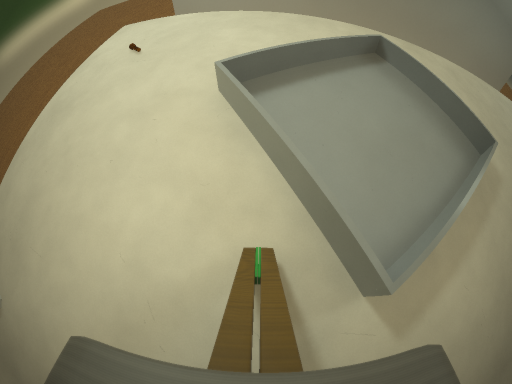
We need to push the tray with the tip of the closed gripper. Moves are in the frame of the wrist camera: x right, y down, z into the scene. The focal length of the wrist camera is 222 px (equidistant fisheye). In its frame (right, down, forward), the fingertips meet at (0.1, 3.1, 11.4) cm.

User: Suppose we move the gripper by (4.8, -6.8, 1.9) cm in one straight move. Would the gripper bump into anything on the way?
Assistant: Yes.

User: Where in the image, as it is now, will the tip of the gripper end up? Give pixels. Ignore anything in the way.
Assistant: (332, 133)

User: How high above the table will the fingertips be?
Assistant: 1.9 cm

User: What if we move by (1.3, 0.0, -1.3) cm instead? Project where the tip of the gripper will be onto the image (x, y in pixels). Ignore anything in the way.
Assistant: (285, 257)

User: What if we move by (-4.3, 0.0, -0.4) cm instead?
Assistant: (178, 250)
